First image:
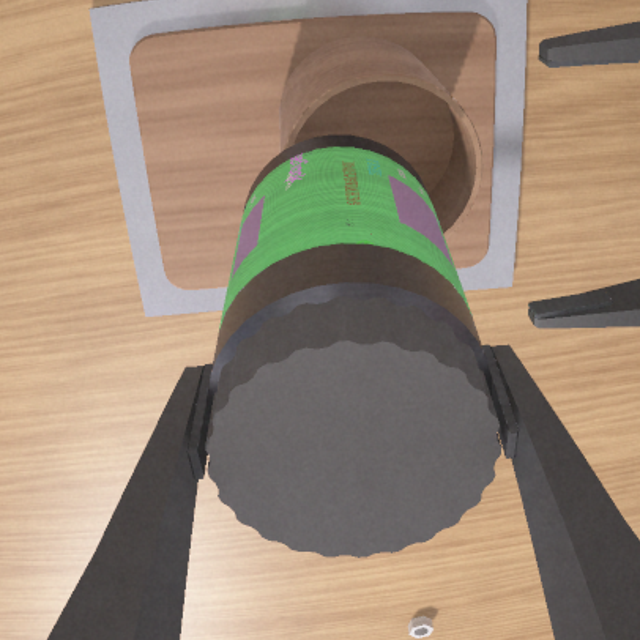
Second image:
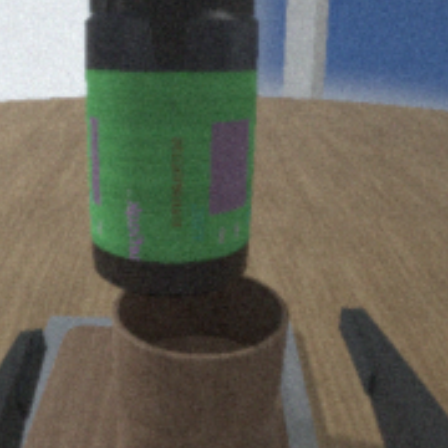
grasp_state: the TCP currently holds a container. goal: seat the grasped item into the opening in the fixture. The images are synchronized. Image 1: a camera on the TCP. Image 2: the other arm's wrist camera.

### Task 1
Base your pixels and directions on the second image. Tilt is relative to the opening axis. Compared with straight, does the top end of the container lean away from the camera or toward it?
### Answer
away
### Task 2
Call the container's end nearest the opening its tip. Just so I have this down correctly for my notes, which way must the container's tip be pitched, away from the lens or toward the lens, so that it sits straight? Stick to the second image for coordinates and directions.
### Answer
Away
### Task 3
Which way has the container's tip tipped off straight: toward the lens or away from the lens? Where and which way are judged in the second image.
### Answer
Toward the lens, by 3°.
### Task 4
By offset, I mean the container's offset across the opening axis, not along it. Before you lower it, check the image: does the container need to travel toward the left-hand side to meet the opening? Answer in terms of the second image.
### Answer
No
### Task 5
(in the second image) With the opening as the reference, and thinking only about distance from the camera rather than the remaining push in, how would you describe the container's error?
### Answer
Further from the camera than the target
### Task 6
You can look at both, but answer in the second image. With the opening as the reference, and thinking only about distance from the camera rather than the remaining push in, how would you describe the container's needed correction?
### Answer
Closer to the camera
